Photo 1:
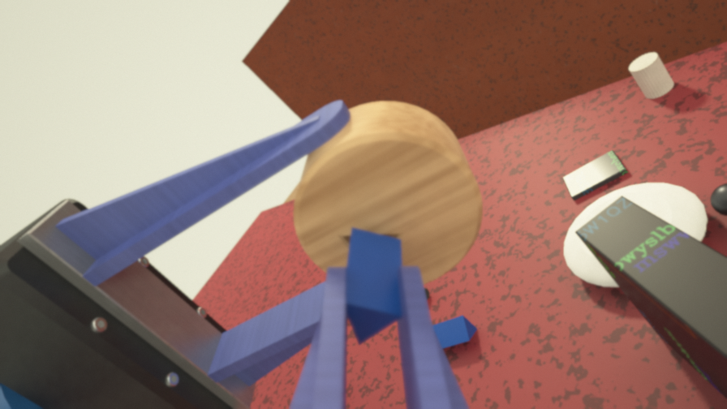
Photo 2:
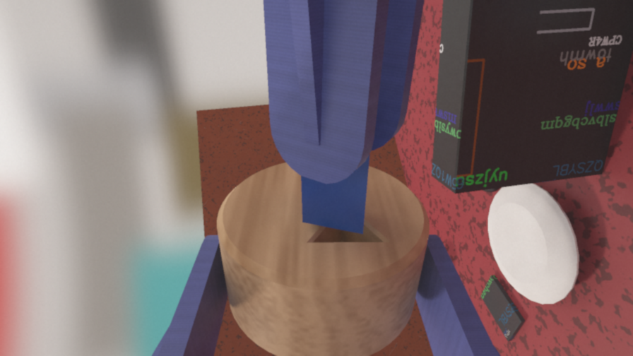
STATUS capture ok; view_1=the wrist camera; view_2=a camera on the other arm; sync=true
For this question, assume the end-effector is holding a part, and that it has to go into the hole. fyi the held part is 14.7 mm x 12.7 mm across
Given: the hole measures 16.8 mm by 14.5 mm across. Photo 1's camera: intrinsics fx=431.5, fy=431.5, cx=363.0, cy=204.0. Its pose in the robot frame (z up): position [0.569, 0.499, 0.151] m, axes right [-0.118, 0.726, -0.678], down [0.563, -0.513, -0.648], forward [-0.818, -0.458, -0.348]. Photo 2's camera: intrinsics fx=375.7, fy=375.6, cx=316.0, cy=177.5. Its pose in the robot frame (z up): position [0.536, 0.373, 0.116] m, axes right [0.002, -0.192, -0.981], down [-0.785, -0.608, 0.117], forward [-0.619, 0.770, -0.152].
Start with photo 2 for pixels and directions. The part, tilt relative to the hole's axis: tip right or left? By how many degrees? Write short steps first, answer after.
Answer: Tip at [336, 217]
10 mm back along its center line: [337, 183]
If it were straight, that would be at [338, 182]
The difference has a component of 0.4 px left
At about 4.35 px/mm, that's 0.4 / 4.35 = 0.1 mm
Its tail end leans asin(0.1 / 10) = 1° that way, so its tip points right
Final answer: Right, 1°
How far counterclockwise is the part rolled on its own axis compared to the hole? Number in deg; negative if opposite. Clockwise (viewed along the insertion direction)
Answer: -18
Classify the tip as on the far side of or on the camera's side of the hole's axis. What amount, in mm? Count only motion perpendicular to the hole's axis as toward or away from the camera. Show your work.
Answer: Photo 2: tip at [336, 217], hole at [346, 226]
Photo 1: tip at [372, 244], hole at [371, 249]
Let g be the gap along the axis, d the offset away from photo 2's camera, and s the offset to the right in photo 2
s ≈ -2.6 mm
In photo 2 it looks 2.2 mm out along the axis: 0.78 g + 0.62 d + 0.01 s = 2.2
In photo 1 it looks 0.4 mm across the axis (right is positive): 0.9 d + 0.43 s = 0.4
Solving: g = 1.5 mm, d = 1.7 mm
Final answer: Far side, 1.7 mm
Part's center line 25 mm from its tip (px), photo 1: [369, 306]
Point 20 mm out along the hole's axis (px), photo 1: [371, 296]
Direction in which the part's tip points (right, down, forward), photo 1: [0.05, -0.53, 0.85]
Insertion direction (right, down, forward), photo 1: [0.01, -0.52, 0.86]
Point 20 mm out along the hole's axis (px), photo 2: [351, 153]
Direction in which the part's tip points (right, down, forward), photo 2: [0.00, 0.83, 0.55]
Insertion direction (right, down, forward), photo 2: [-0.01, 0.85, 0.52]
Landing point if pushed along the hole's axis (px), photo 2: [336, 222]
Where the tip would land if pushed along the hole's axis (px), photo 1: [372, 241]
